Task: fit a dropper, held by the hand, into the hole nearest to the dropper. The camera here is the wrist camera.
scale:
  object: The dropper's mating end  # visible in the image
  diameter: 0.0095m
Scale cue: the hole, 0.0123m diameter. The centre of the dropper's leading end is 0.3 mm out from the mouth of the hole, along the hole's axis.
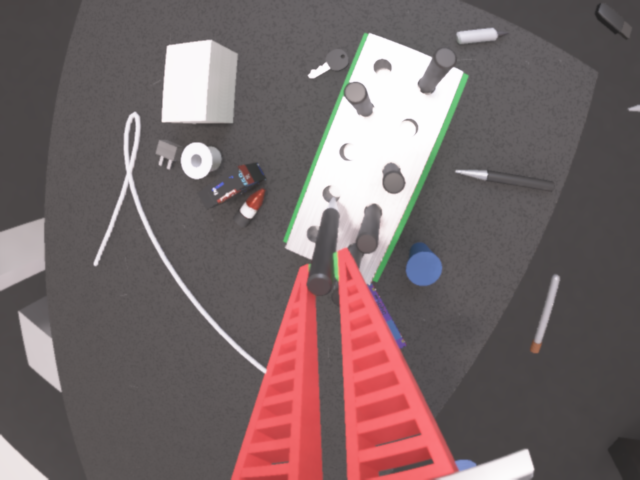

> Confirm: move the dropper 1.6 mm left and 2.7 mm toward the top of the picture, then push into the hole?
Not yet. Tilt the dropper's rear end 5° left and 10° toward the top of the picture, pivoting on its tip. Then make that move, and guide it straight in.

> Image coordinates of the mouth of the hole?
[331, 194]

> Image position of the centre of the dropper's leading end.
[333, 198]

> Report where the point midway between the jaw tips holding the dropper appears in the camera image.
[325, 261]

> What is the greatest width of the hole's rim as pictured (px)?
19

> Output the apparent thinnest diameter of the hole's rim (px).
18

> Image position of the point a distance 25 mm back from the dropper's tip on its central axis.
[331, 212]

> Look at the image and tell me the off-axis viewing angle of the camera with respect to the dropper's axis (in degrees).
19

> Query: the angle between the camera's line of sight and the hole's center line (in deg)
12

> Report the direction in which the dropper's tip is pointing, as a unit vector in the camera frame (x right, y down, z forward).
[0.09, -0.44, 0.89]

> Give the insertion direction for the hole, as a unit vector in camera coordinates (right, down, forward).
[0.19, -0.27, 0.94]

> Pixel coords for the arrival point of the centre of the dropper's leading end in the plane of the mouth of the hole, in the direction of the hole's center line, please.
[333, 198]

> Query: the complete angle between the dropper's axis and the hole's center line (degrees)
11
